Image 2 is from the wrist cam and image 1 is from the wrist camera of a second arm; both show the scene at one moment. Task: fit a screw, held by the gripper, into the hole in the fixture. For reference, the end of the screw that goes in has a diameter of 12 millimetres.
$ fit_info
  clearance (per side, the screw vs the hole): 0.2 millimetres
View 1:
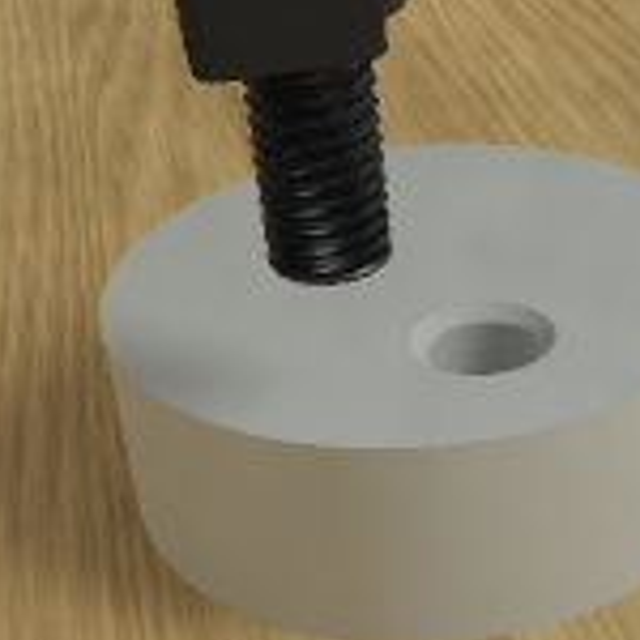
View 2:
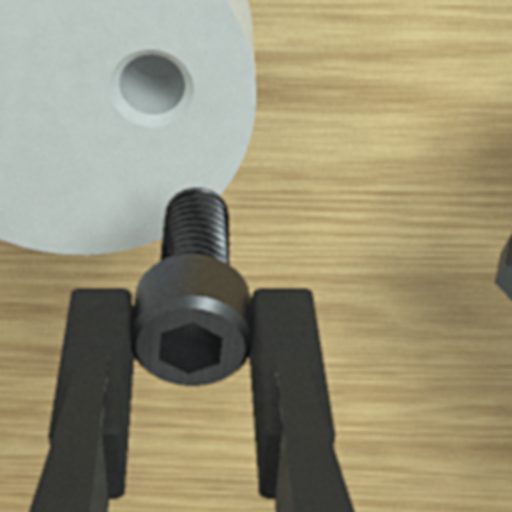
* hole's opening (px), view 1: (482, 336)
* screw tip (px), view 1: (331, 258)
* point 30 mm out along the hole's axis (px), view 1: (465, 64)
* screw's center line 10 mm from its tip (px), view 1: (318, 159)
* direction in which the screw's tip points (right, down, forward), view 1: [0.03, 0.82, 0.57]
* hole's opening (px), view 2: (151, 89)
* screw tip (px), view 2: (197, 212)
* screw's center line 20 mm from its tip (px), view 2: (193, 282)
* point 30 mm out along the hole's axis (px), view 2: (138, 176)
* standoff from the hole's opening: 16 mm
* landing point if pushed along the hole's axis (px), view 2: (199, 164)
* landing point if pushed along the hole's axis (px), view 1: (349, 406)
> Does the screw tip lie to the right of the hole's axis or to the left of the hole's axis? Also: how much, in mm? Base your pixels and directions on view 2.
10 mm right
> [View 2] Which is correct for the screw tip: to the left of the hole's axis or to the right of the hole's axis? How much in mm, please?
10 mm right
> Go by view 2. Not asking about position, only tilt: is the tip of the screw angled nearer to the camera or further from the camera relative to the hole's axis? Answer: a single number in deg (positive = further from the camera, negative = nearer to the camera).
0
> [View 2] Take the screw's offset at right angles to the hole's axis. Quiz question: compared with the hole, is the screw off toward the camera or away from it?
Away from it
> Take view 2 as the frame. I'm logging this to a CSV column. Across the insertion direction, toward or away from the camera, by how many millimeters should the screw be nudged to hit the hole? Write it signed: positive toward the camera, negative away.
15
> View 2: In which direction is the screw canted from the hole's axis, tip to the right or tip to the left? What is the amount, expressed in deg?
0 deg
